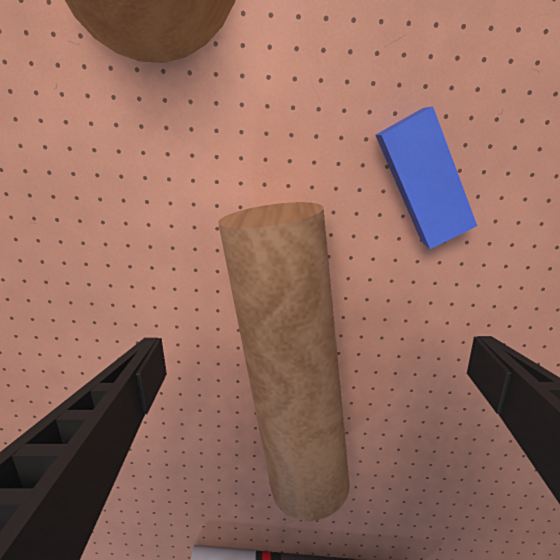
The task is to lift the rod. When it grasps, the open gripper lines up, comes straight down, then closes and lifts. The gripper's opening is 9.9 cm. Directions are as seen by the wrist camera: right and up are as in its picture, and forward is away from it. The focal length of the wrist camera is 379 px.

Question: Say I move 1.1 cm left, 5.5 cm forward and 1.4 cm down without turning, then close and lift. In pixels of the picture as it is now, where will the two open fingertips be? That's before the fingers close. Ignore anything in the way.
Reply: (177, 362) and (388, 361)

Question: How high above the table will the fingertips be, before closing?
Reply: 1.5 cm

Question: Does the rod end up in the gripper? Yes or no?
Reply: Yes
